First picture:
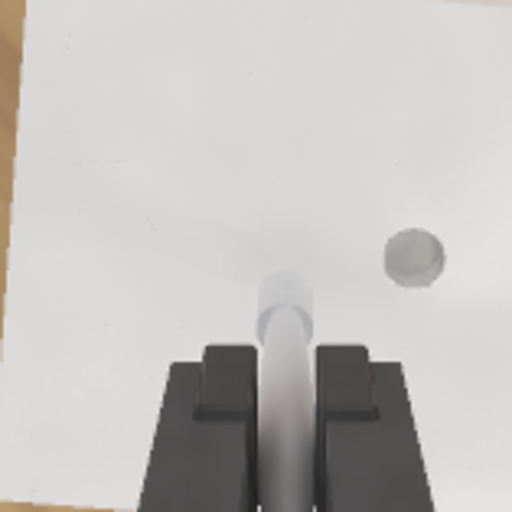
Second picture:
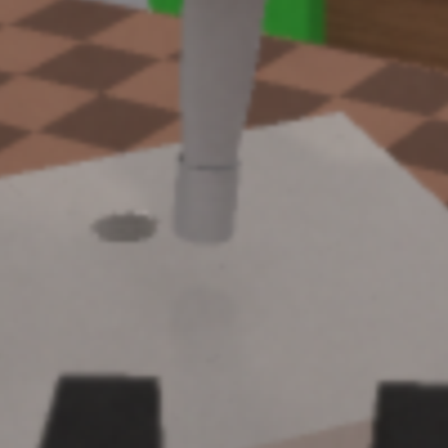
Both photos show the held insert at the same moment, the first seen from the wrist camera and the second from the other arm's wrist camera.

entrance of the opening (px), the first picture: (413, 259)
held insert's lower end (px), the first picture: (284, 294)
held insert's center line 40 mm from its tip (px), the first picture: (286, 481)
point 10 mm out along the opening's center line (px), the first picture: (419, 285)
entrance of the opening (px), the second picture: (126, 227)
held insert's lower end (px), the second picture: (202, 232)
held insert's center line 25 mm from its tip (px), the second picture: (222, 16)
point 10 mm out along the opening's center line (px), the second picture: (120, 149)
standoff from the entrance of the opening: 5.7 mm
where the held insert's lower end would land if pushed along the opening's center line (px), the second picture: (205, 278)
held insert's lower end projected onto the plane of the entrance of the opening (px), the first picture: (284, 279)
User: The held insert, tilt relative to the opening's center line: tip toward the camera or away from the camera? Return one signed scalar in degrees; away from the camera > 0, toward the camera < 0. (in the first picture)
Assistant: -8.5
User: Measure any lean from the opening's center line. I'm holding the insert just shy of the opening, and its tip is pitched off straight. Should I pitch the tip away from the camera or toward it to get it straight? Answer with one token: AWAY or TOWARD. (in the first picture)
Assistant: AWAY
